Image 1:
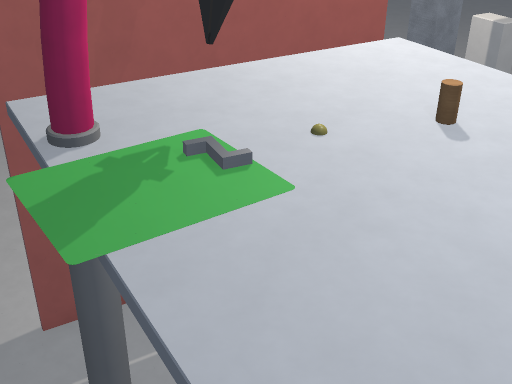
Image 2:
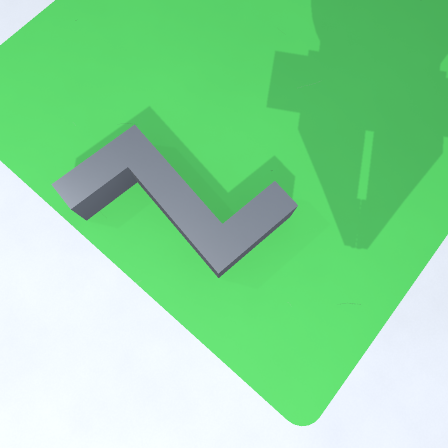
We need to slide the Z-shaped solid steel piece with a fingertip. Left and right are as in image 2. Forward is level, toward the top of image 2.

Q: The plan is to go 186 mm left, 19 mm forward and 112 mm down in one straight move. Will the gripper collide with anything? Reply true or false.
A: false
